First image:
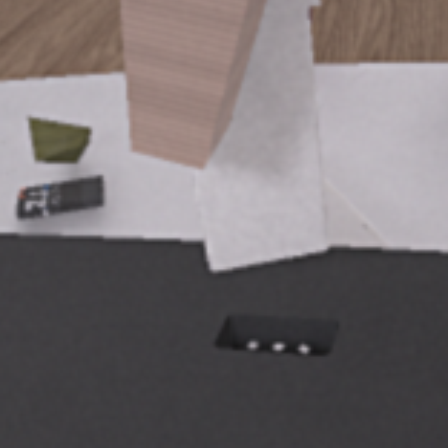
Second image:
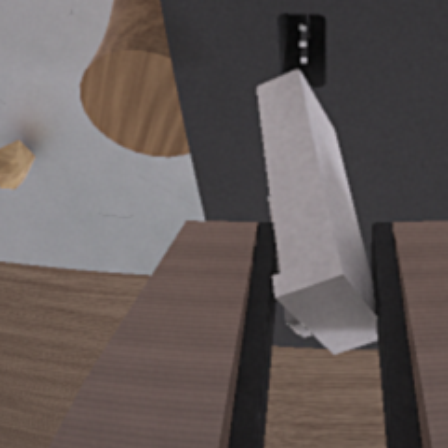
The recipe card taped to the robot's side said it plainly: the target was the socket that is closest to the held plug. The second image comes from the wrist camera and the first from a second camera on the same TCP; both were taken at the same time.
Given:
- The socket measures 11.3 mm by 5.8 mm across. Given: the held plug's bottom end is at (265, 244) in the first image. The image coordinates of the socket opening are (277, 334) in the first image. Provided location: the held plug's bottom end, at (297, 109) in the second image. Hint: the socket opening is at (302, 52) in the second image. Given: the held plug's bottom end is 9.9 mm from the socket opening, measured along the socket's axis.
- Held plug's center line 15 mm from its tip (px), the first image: (246, 103)
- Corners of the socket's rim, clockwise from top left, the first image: (228, 313), (341, 320), (330, 356), (211, 348)
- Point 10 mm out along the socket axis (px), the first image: (267, 242)
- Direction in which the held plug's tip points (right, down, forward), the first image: [0.13, 0.70, 0.70]
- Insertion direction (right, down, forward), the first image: [0.12, 0.83, 0.54]
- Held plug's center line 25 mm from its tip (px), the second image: (335, 306)
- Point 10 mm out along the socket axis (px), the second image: (296, 109)
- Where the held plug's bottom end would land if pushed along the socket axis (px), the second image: (303, 52)
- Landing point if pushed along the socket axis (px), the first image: (275, 334)
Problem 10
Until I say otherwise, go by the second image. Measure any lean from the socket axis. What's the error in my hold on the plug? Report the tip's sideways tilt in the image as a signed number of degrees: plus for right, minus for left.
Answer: -11°
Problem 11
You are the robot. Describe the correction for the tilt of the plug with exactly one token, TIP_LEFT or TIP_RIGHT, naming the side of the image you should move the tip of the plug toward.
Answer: TIP_RIGHT
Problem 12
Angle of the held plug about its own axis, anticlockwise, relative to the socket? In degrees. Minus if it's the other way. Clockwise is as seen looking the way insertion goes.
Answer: 22
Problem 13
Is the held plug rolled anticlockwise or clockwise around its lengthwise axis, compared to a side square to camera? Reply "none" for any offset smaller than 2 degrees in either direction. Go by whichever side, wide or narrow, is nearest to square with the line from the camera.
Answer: Anticlockwise
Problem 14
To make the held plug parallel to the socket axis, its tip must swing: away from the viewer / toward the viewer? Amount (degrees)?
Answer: Toward, 4 degrees
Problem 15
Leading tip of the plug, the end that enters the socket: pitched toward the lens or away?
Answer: Away
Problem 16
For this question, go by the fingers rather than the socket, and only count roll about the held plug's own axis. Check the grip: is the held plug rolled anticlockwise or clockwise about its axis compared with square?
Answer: Anticlockwise
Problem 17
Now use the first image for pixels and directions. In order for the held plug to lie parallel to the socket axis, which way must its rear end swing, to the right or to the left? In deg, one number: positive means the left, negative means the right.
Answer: -1
